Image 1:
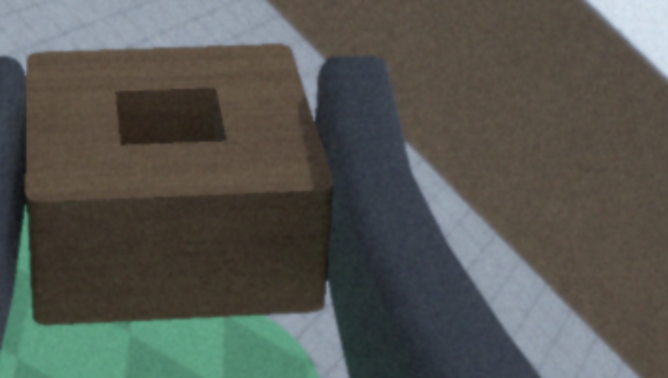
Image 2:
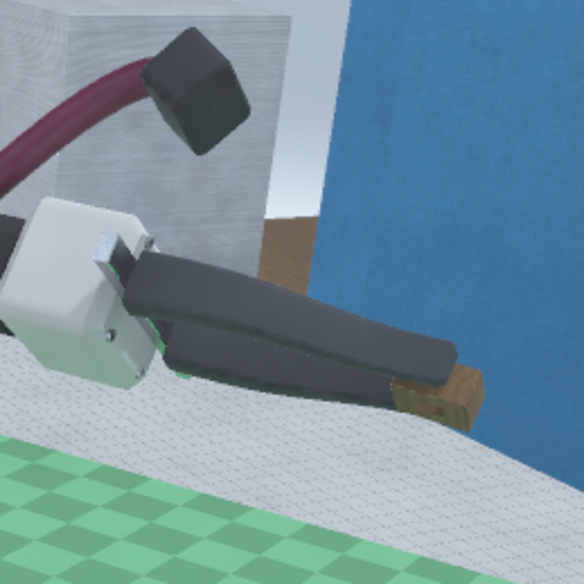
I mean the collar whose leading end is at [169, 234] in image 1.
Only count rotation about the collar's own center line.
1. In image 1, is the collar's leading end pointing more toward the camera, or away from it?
away
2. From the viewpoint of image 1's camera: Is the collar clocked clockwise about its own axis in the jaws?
no
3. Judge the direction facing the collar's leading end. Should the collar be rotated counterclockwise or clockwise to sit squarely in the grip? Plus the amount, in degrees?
counterclockwise, 5 degrees
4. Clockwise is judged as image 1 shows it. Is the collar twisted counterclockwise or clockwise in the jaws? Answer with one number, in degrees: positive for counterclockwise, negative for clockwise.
+5
